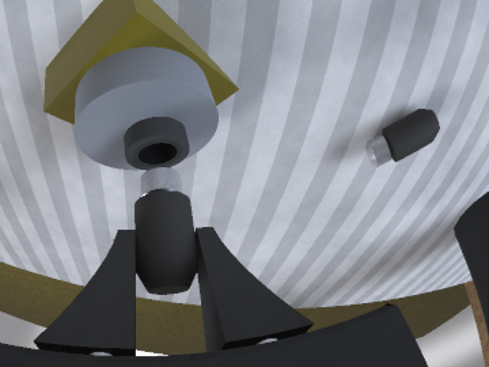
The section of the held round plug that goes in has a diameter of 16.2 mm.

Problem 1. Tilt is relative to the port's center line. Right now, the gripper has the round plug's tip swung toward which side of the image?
Right
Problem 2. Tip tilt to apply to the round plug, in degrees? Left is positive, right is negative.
+4°
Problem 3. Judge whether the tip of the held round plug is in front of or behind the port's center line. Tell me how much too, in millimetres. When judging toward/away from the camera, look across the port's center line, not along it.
in front, 2.1 mm
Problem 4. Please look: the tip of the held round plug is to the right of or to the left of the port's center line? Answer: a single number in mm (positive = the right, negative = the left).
-0.3
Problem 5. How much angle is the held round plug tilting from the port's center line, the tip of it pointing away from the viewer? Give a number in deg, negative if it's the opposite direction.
5
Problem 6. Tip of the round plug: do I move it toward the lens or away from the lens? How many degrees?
Toward the lens, 5°
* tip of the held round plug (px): x=160, y=173
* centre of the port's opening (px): x=157, y=154
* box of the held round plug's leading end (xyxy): [146, 165, 174, 181]
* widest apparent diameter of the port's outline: 39 px
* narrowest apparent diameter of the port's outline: 21 px
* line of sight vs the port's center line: 58°
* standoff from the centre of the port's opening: 10.6 mm
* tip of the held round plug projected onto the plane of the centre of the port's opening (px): x=156, y=151
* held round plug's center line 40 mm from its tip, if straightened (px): x=175, y=272
